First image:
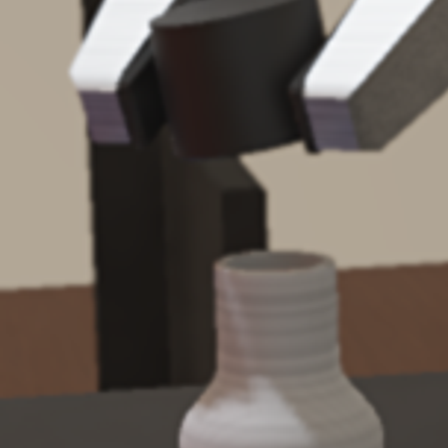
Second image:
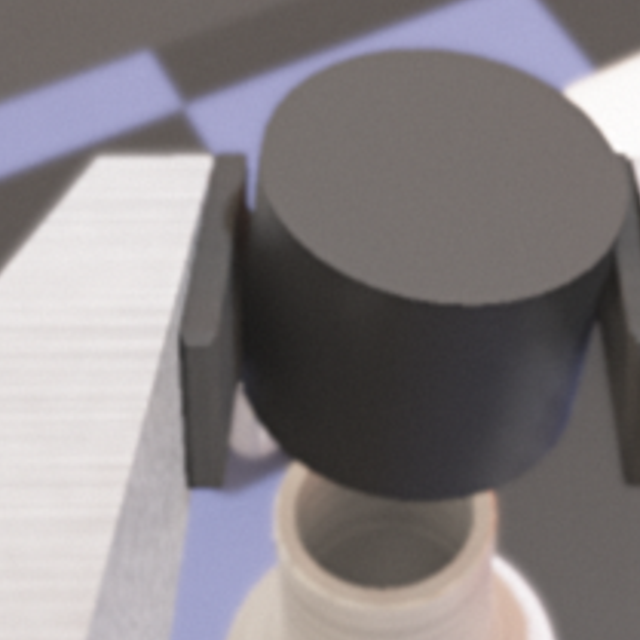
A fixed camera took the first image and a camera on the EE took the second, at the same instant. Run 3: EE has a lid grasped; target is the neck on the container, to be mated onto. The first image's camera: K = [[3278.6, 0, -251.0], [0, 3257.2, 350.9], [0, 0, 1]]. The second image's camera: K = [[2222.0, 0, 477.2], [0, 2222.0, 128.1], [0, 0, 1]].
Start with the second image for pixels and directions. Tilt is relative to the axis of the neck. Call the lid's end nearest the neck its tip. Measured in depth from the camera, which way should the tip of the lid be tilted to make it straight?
Away from the camera

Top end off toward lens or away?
away

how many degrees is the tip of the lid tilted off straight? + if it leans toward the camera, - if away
+5°

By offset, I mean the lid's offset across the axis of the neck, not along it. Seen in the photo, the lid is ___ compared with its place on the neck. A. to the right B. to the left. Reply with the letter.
A

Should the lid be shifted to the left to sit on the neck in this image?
Yes

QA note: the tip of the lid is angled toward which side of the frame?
Left

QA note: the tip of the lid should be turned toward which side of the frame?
Right
